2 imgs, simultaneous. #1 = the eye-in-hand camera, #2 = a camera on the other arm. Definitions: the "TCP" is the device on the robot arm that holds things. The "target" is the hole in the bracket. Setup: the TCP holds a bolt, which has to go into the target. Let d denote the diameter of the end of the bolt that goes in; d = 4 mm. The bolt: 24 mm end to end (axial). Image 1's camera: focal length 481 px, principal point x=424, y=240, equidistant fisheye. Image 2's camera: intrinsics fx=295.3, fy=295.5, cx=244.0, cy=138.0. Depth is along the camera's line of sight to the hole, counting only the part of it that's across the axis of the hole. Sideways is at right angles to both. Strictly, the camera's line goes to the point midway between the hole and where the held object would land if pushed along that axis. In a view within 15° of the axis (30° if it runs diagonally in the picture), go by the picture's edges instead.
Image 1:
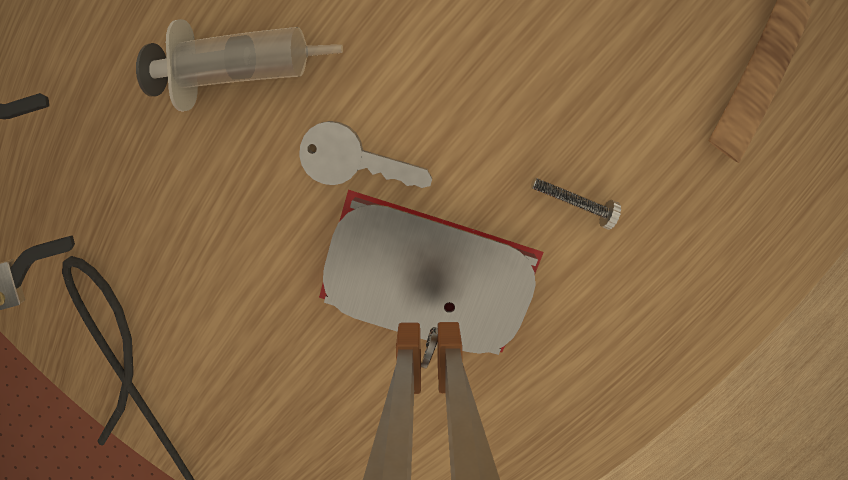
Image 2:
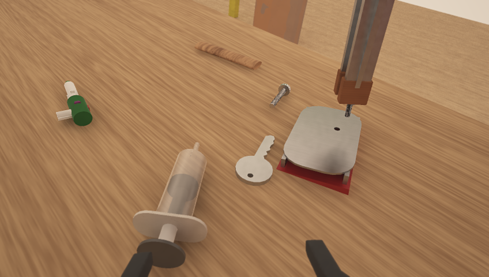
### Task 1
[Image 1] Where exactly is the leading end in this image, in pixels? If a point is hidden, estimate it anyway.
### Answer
x=435, y=331
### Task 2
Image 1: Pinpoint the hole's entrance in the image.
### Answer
x=449, y=307
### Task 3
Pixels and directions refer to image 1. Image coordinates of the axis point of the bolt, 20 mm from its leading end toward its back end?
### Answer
x=428, y=354
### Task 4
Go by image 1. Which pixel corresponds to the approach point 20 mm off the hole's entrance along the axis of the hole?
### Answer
x=450, y=328
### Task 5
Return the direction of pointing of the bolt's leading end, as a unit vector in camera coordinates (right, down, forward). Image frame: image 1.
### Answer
[0.13, -0.22, 0.97]
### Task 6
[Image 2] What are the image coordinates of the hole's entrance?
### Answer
x=337, y=128
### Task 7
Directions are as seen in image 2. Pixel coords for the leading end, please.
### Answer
x=347, y=116
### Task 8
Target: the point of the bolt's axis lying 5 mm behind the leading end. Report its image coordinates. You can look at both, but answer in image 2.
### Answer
x=348, y=110
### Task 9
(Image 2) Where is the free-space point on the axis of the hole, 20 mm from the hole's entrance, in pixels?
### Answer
x=342, y=107
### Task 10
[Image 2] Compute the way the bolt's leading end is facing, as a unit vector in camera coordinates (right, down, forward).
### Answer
[0.04, 0.74, 0.67]
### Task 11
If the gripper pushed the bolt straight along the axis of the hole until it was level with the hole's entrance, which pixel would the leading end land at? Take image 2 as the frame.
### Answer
x=342, y=133
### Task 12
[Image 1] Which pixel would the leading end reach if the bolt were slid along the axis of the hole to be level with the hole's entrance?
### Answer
x=435, y=314
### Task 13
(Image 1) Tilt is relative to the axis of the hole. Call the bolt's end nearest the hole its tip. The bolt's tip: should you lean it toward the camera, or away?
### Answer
toward
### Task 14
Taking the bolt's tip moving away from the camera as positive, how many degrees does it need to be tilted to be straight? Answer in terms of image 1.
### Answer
-3°
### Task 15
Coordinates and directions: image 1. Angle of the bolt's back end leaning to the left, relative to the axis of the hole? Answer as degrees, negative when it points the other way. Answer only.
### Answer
6
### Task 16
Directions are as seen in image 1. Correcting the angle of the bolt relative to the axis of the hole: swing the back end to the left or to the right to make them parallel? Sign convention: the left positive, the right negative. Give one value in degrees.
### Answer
-6
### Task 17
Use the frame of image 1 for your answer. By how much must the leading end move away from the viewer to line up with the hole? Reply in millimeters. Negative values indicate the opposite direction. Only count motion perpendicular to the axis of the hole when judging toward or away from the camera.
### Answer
-3
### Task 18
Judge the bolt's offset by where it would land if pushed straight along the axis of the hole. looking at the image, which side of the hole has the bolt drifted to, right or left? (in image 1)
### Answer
left
